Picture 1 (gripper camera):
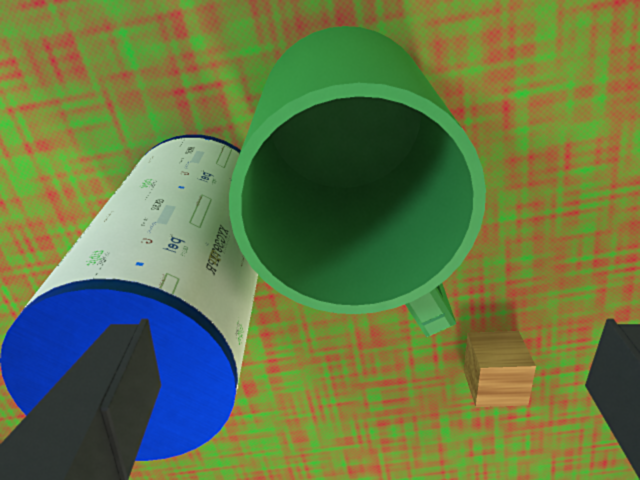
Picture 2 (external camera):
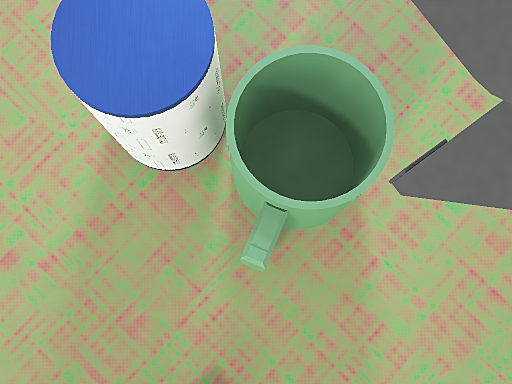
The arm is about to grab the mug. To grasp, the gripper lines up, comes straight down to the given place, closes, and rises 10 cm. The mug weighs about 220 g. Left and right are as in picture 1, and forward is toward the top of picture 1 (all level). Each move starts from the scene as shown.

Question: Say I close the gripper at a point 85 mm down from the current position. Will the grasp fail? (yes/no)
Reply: no

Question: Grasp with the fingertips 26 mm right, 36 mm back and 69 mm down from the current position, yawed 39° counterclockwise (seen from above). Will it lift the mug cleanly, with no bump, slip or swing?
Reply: No

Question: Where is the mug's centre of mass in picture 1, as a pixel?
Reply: (356, 160)
